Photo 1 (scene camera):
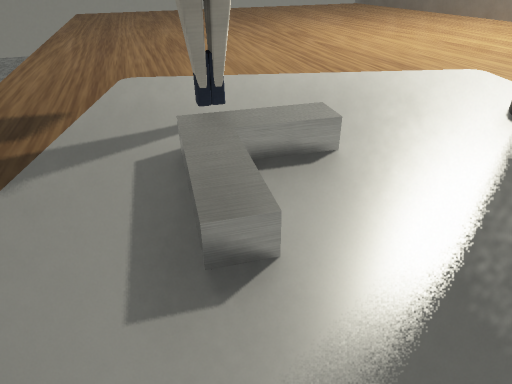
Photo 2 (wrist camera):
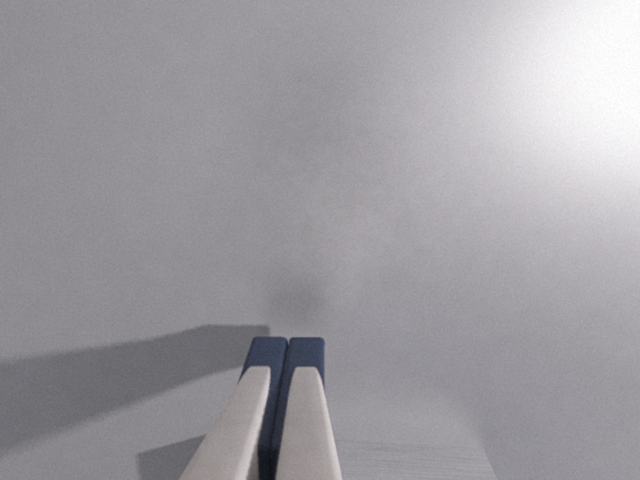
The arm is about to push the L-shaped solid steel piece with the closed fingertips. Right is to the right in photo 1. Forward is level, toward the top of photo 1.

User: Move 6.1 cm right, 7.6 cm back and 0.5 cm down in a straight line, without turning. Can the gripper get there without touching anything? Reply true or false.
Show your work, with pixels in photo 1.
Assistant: Path of the gripper's tip: (210, 103) to (304, 151)
Height above the table: 1.4 cm to 0.9 cm
After 4.0 cm, a finger hits the L-shaped solid steel piece at (232, 110).
Answer: false
